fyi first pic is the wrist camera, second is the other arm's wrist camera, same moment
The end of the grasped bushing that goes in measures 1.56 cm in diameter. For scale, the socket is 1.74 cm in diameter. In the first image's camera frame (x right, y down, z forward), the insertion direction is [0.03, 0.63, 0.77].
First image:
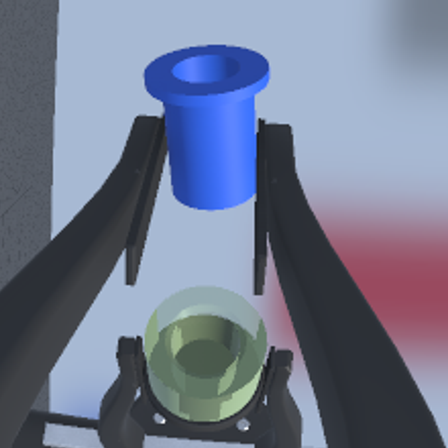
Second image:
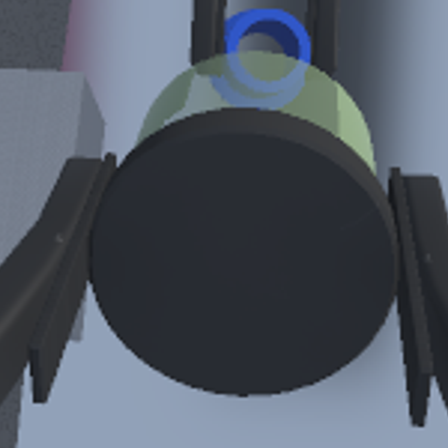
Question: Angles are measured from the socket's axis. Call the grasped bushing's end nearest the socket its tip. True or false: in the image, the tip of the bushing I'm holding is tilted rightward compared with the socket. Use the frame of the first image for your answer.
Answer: True
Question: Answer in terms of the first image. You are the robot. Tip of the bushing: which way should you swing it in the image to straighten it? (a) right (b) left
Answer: b
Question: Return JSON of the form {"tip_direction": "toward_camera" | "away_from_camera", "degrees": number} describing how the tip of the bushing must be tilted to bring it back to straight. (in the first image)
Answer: {"tip_direction": "away_from_camera", "degrees": 24.7}
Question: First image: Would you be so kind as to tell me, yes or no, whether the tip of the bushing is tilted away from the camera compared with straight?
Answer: No
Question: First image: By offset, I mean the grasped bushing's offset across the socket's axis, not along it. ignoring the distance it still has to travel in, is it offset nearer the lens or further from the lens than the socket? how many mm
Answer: further from the lens, 5.7 mm
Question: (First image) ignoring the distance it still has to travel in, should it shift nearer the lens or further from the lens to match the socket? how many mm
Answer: nearer the lens, 5.7 mm
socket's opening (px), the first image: (205, 340)
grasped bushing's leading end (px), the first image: (215, 186)
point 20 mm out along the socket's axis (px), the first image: (207, 309)
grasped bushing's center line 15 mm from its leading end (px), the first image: (209, 112)
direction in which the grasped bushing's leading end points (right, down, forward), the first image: [0.09, 0.90, 0.43]
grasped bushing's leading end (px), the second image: (268, 50)
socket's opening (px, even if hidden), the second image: (254, 163)
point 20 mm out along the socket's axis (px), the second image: (261, 106)
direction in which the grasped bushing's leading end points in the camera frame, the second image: [0.07, -0.01, -1.00]
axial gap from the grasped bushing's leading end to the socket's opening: 62.7 mm
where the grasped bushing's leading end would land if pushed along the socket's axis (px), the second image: (252, 202)
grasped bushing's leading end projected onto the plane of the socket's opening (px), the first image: (207, 319)
